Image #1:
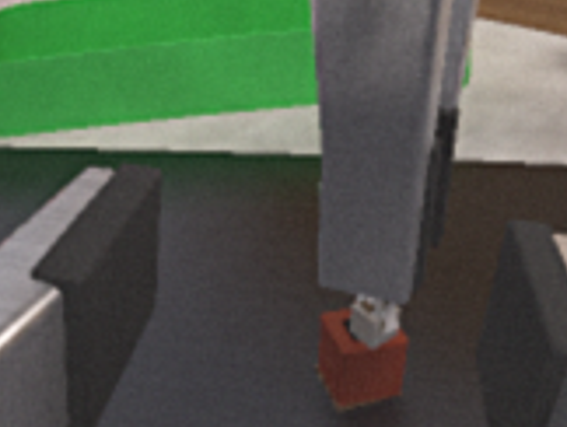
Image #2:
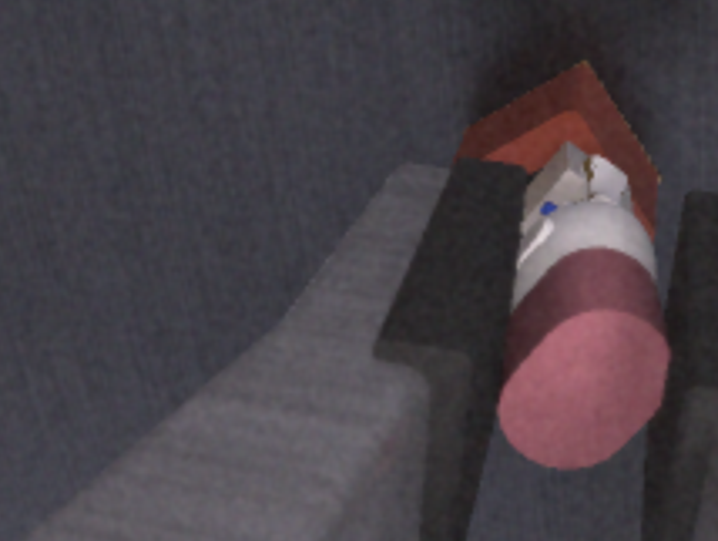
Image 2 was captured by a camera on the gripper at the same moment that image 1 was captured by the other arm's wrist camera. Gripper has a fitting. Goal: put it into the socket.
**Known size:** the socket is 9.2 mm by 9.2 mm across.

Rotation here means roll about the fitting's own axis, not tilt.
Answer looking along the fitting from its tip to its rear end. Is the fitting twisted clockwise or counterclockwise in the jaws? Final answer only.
counterclockwise
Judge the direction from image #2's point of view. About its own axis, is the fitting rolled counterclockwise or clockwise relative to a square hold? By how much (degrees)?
31° clockwise
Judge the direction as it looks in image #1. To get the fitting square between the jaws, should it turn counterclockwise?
yes
